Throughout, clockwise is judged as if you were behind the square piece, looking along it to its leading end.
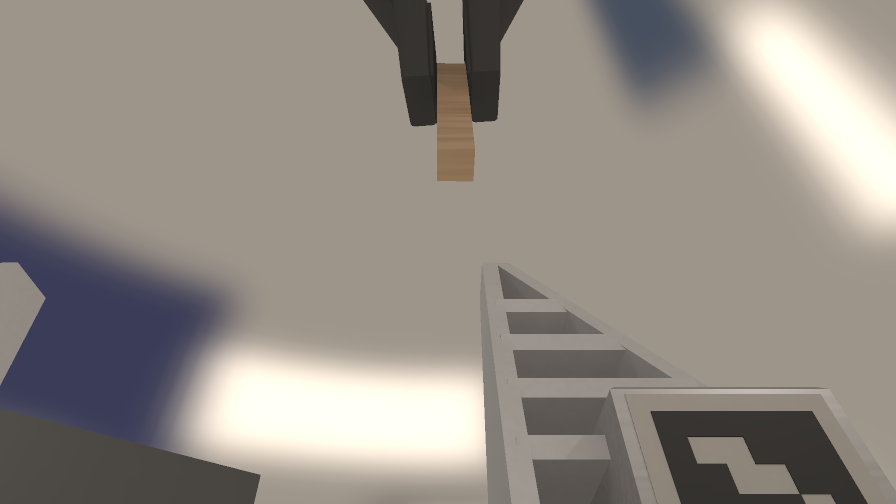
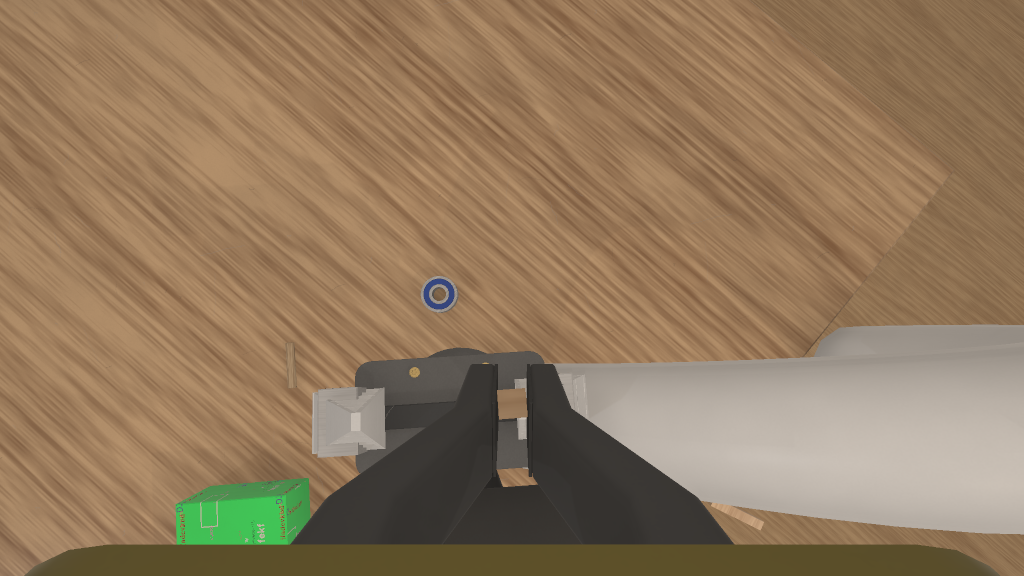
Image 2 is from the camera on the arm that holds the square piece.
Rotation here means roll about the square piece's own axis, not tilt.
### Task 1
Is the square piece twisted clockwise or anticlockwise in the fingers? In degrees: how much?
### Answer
Anticlockwise, 4°
